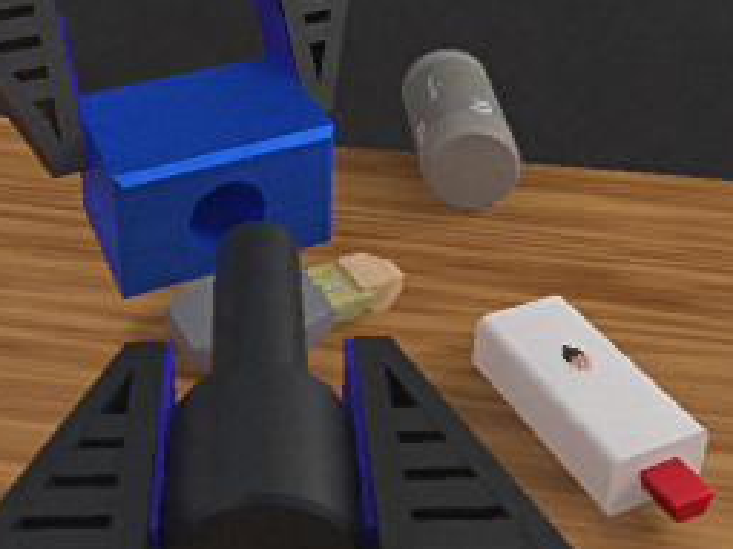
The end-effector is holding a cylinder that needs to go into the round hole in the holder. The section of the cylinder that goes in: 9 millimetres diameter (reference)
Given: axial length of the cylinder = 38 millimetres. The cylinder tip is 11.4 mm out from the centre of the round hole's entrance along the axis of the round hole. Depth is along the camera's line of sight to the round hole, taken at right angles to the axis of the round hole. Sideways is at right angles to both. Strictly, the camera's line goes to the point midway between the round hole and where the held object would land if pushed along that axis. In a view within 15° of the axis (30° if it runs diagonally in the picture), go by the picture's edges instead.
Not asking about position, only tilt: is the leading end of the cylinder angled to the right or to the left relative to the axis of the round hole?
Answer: right

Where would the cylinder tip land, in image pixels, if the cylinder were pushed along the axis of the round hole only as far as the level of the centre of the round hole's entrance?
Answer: (219, 190)

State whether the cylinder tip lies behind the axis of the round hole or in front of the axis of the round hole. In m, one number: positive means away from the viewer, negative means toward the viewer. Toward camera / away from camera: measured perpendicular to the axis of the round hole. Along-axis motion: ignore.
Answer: -0.0041

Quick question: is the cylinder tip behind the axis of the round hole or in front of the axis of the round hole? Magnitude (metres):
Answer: in front, 0.0041 m

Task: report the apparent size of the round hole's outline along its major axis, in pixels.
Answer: 82 px

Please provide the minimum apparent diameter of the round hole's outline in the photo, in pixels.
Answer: 61 px

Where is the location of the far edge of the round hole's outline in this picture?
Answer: (244, 241)

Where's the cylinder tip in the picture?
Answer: (257, 249)

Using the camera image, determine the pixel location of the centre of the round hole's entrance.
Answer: (228, 216)

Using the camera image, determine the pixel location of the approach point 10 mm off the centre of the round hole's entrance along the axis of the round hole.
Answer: (260, 268)

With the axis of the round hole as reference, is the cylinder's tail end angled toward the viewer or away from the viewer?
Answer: toward
